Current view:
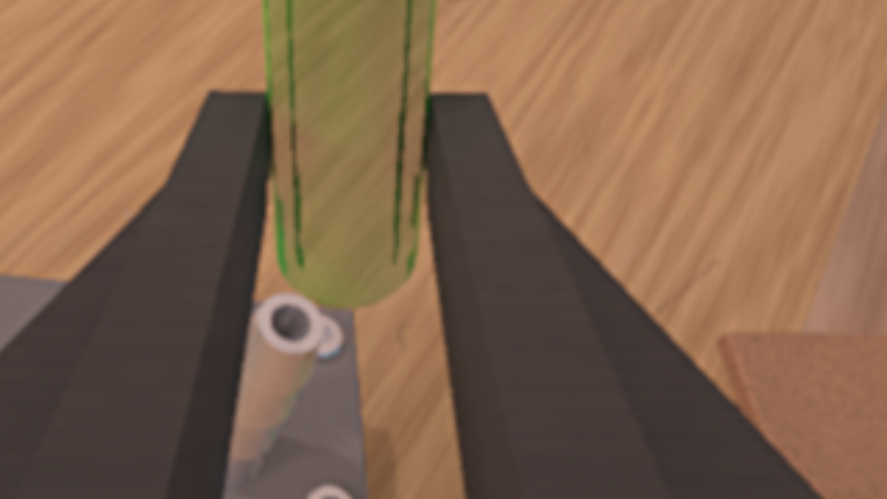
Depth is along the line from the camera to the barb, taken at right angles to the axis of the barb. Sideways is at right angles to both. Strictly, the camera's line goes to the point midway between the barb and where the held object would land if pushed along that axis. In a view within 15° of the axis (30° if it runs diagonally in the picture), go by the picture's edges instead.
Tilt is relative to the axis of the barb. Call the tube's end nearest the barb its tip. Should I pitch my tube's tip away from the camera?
No.
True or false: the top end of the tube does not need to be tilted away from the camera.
False
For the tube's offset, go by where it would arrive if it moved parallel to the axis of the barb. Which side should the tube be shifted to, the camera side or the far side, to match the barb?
The far side, 3.9 mm.
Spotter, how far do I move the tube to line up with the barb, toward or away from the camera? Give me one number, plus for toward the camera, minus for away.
-3.9 mm
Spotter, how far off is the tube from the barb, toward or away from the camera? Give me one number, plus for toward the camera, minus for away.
+3.9 mm
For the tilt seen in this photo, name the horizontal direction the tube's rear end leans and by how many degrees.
Left, 15°
